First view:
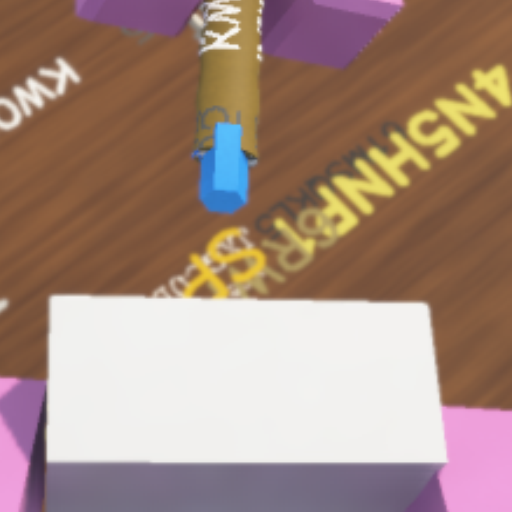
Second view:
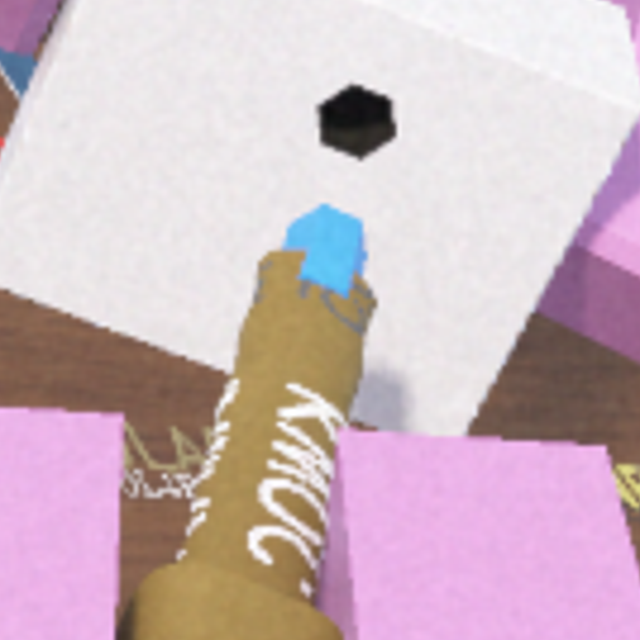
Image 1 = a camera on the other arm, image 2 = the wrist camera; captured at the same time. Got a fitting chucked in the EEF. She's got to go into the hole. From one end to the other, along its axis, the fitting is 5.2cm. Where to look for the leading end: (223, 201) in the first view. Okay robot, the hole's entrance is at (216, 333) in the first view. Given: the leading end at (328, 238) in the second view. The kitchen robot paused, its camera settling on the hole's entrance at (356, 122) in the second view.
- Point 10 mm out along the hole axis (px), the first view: (212, 244)
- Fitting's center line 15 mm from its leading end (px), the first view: (228, 89)
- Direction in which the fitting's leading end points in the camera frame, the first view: [-0.04, 0.86, -0.51]
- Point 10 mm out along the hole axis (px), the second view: (355, 193)
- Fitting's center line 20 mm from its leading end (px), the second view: (283, 424)
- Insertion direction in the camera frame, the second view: [0.04, -0.47, 0.88]
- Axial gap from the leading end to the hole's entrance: 15.6 mm
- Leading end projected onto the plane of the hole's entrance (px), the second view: (332, 123)
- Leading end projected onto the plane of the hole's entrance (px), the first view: (229, 336)
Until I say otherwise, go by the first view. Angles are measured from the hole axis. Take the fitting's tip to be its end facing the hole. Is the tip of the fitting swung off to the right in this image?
No.
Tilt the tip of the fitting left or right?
Right
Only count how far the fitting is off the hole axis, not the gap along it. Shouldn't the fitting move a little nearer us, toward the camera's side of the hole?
Yes
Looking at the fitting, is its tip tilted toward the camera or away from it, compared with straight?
toward
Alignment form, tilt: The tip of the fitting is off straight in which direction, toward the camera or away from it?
The tip is off straight by 3.7° toward the camera.
